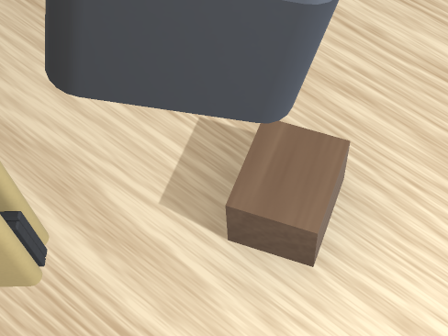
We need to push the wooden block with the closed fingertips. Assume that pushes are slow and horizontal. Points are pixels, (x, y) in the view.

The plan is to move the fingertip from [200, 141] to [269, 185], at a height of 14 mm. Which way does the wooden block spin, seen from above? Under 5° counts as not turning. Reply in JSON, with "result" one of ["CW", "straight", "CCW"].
{"result": "straight"}
